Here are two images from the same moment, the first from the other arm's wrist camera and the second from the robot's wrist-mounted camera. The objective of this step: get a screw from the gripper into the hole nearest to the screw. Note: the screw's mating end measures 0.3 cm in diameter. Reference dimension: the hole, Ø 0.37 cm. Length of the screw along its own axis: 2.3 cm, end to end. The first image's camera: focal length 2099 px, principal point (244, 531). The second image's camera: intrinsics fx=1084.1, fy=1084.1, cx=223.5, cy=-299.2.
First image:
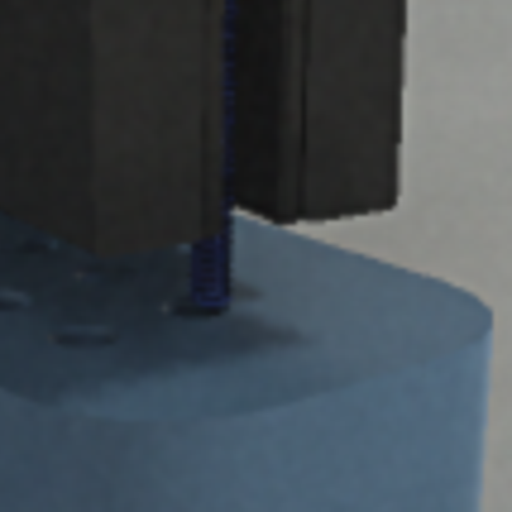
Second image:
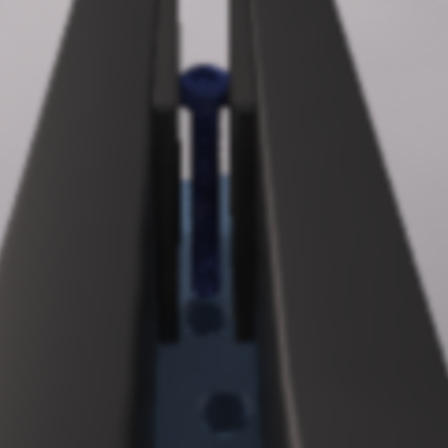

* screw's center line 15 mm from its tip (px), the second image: (205, 151)
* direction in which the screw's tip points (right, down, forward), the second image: [0.00, 0.96, 0.29]
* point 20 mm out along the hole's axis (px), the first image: (197, 6)
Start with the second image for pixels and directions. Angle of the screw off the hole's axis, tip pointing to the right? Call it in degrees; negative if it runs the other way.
0
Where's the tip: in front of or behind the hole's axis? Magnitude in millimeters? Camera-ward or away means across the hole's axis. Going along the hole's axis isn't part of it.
2 mm behind
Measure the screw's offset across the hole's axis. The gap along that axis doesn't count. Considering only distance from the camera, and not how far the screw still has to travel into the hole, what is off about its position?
It is too far from the camera
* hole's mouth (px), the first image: (195, 307)
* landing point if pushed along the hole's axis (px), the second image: (206, 296)
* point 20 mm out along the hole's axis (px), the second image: (204, 128)
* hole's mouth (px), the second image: (205, 314)
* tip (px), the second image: (206, 287)
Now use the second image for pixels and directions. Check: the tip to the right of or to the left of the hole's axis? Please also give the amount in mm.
0 mm
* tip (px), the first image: (210, 299)
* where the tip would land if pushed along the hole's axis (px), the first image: (210, 315)
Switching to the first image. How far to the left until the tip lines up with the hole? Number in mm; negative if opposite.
1
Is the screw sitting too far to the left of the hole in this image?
No
